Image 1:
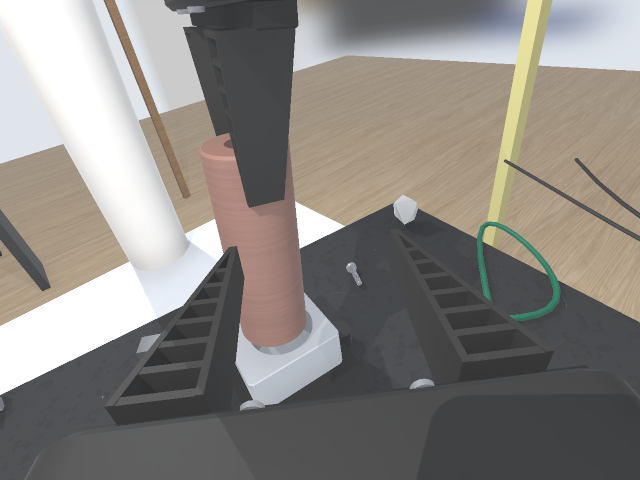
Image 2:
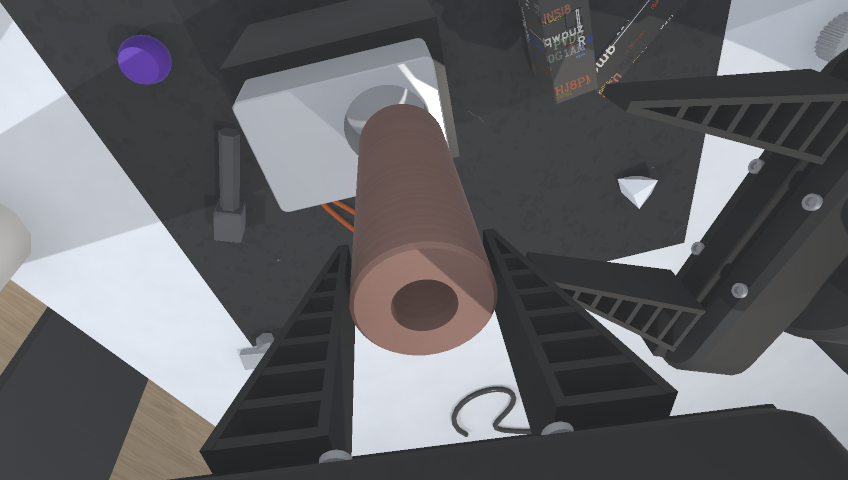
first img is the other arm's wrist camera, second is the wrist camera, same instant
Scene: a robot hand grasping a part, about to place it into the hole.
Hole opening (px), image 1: [280, 327]
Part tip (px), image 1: [274, 321]
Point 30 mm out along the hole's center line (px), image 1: [270, 292]
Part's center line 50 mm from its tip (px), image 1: [262, 249]
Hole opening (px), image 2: [387, 127]
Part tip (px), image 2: [402, 146]
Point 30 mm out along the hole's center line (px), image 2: [392, 159]
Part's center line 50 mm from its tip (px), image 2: [410, 201]
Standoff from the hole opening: 13.1 mm
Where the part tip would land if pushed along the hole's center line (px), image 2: [399, 133]
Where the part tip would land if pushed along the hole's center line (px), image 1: [278, 335]
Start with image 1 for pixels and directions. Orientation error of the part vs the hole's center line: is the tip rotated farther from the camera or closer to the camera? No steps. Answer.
Closer
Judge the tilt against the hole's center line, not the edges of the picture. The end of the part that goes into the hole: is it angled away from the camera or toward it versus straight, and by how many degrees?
Toward the camera, 2°
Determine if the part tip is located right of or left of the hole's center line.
Left
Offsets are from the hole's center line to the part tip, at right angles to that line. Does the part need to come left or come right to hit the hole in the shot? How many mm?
Right, 2.7 mm
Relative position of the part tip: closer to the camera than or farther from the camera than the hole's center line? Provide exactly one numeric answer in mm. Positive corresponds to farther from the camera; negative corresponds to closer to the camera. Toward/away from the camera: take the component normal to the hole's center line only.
-5.5
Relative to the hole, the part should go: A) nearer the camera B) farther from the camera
B
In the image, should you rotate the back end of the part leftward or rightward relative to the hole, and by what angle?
Leftward, 5°
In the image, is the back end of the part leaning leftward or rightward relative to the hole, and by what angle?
Rightward, 5°
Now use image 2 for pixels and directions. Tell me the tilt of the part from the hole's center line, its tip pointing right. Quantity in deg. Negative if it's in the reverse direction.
1
